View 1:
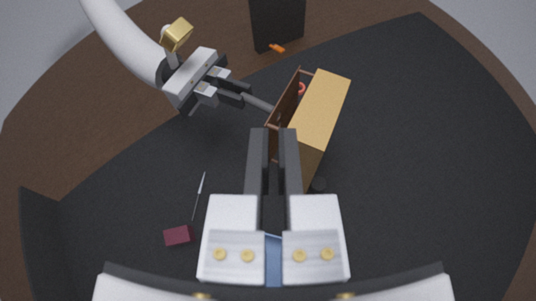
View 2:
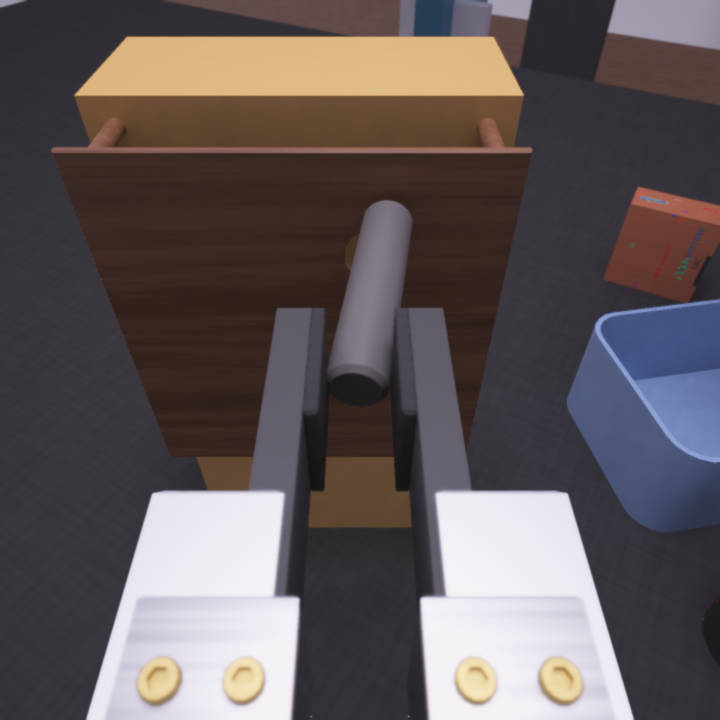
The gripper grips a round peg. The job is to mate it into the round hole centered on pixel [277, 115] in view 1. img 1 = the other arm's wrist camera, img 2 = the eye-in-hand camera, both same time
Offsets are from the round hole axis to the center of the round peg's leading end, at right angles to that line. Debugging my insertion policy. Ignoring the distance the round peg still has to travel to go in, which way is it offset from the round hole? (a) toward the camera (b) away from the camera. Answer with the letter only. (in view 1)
a

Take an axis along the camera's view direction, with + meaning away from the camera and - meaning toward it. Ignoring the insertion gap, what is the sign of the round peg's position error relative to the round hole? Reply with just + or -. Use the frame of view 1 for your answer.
-

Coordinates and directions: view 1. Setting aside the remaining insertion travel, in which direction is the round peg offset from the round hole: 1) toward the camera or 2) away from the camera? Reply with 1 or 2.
1

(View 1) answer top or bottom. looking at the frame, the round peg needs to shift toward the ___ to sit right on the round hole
bottom

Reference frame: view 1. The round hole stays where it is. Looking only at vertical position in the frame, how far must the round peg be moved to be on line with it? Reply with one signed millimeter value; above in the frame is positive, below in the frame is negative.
-3.4 mm

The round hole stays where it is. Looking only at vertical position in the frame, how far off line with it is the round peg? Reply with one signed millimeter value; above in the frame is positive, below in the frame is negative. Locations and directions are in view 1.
+3.4 mm

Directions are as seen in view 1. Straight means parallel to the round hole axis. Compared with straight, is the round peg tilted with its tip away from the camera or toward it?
It's tilted with its tip toward the camera.

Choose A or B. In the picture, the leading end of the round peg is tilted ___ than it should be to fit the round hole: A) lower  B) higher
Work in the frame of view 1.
A
